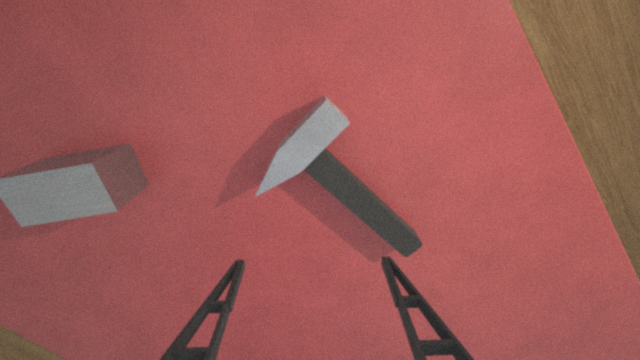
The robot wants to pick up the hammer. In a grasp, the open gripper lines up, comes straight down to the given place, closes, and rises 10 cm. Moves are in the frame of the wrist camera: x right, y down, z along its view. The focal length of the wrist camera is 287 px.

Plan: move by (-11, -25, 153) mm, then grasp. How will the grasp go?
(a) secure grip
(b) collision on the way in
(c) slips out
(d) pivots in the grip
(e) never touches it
b

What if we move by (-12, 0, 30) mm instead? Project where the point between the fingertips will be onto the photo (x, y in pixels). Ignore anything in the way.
(294, 247)

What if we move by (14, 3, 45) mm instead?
(336, 246)
